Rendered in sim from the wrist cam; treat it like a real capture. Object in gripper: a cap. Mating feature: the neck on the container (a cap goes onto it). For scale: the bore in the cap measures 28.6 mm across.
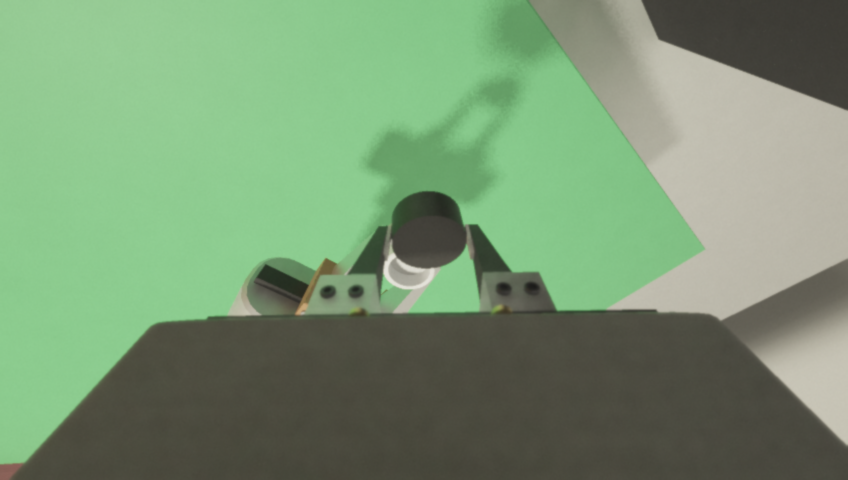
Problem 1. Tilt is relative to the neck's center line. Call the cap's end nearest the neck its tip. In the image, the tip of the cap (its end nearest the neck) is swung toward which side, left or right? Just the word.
left
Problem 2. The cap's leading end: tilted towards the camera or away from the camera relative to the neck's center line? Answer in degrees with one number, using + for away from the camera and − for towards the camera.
-11
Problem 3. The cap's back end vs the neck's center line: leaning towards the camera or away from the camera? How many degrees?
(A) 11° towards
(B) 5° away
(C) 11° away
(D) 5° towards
C
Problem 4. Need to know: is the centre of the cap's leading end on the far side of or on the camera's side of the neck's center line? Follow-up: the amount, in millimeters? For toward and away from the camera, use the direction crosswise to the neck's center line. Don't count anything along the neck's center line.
34.1 mm to the camera's side
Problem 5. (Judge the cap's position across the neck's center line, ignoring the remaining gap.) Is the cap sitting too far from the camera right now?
No
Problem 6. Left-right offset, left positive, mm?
-7.6 mm
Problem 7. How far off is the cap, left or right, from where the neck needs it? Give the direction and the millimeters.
7.6 mm right
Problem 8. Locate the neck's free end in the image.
(409, 270)
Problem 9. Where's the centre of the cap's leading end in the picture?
(426, 218)
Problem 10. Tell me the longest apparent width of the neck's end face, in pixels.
50
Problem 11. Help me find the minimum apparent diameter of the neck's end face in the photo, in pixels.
38
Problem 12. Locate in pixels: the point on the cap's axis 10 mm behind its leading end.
(428, 234)
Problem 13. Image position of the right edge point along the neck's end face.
(433, 271)
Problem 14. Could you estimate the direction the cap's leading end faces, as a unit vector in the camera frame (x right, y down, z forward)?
[-0.08, -0.71, 0.71]
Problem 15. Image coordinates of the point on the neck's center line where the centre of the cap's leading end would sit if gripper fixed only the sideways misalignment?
(408, 276)
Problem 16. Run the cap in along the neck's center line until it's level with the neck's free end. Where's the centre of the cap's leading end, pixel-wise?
(426, 214)
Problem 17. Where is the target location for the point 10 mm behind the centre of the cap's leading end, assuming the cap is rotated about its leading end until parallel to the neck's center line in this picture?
(426, 230)
